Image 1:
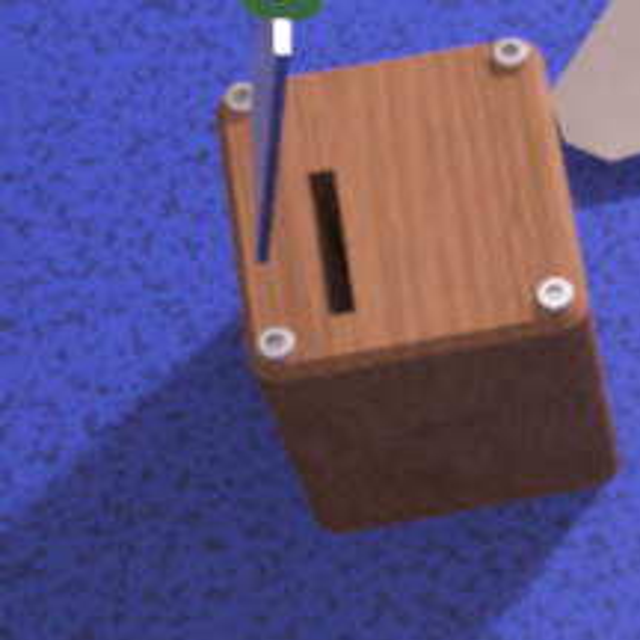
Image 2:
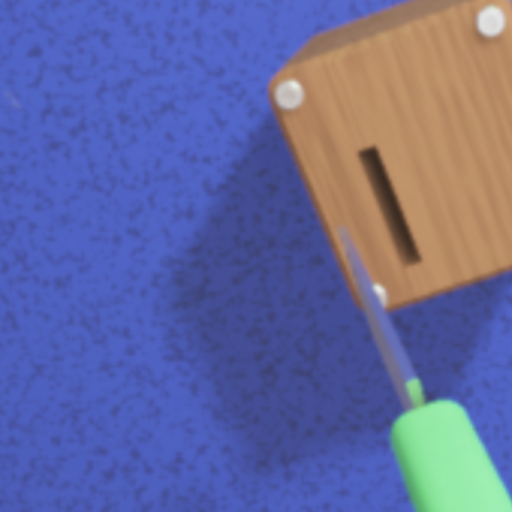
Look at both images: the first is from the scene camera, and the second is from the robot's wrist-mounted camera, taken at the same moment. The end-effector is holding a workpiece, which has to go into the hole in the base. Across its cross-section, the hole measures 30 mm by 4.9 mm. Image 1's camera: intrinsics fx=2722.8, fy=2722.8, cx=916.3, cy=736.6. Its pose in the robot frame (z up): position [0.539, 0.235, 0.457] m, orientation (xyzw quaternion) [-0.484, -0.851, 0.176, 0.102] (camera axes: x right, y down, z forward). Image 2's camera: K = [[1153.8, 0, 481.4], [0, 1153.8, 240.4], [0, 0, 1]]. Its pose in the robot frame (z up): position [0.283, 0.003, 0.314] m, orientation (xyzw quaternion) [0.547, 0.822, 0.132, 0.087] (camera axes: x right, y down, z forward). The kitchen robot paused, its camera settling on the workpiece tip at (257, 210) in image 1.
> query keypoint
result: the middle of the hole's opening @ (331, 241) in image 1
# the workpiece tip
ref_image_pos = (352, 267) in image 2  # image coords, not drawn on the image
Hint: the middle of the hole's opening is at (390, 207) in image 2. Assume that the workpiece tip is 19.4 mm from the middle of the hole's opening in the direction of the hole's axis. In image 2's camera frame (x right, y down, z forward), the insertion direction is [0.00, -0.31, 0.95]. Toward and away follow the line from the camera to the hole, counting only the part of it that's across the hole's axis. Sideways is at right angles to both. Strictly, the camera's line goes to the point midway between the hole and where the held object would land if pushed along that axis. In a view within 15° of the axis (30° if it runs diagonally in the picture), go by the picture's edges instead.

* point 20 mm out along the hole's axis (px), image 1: (307, 174)
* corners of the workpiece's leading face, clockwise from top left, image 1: (253, 181), (258, 182), (261, 239), (255, 239)
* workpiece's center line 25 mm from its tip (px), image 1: (263, 137)
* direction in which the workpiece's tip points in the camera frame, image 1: [-0.26, 0.28, 0.92]
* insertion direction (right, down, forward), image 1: [0.00, 0.40, 0.92]
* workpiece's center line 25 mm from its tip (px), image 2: (374, 316)
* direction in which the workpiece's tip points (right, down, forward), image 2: [-0.27, -0.37, 0.89]
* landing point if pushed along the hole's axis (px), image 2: (361, 239)
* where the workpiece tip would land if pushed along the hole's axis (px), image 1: (281, 275)

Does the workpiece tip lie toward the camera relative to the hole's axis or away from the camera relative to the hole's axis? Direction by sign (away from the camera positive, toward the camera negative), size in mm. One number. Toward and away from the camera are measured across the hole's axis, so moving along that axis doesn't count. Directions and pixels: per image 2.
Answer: 9.6

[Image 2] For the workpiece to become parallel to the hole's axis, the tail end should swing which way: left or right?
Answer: left

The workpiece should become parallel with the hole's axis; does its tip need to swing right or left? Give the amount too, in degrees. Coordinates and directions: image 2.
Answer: 16 deg right

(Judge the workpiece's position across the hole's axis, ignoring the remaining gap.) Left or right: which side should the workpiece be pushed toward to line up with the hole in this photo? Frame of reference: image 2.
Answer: right

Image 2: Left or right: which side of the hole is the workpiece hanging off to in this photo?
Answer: left

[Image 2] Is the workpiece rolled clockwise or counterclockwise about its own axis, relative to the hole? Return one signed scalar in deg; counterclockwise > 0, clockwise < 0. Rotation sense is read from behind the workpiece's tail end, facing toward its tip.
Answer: -5

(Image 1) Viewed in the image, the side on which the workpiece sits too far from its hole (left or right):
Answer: Left

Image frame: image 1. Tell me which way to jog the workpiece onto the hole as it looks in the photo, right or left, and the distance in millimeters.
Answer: Right, 9.9 millimeters
